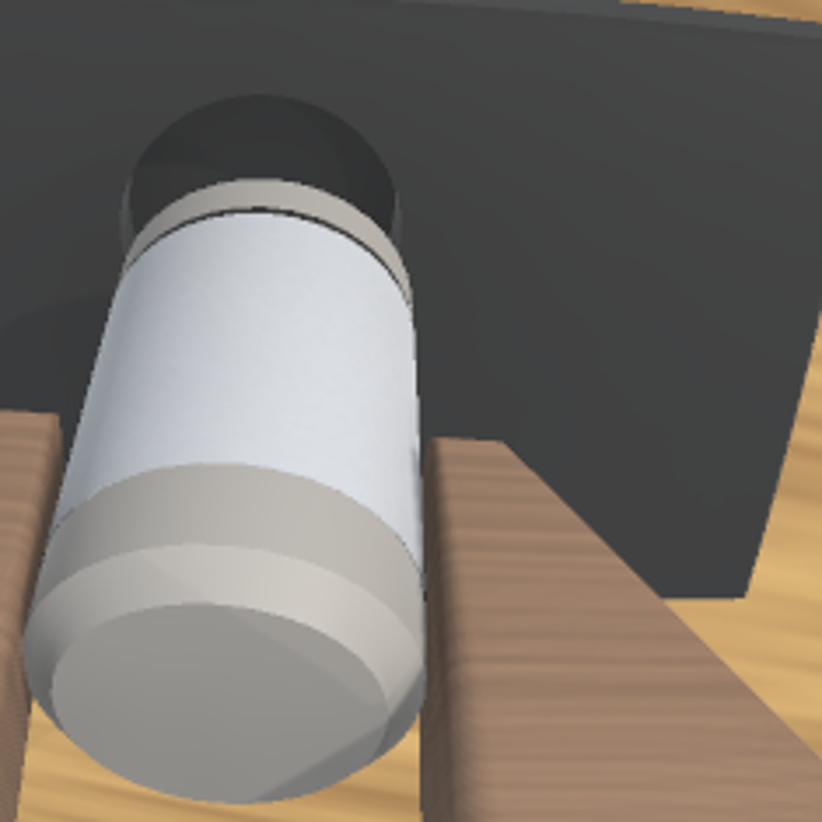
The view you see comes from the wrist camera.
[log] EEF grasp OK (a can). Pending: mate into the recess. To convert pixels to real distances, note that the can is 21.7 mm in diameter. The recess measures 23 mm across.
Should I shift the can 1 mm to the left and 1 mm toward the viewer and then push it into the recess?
No. Tilt the can's rear end 2.3 degrees to the right and 11.0 degrees toward the viewer, pivoting on its leading end. Then make that move, and slide it straight in.
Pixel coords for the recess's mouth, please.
[260, 231]
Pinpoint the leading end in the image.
[266, 291]
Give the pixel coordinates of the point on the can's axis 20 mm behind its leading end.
[245, 472]
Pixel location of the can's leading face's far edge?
[262, 383]
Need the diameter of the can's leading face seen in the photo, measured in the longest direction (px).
234
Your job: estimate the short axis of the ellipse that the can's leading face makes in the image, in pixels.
192
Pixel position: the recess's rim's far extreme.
[254, 356]
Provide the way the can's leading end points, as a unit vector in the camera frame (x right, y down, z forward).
[0.08, -0.58, 0.81]
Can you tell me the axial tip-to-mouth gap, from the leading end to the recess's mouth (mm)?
9
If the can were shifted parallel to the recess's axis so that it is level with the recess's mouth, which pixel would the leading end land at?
[267, 246]
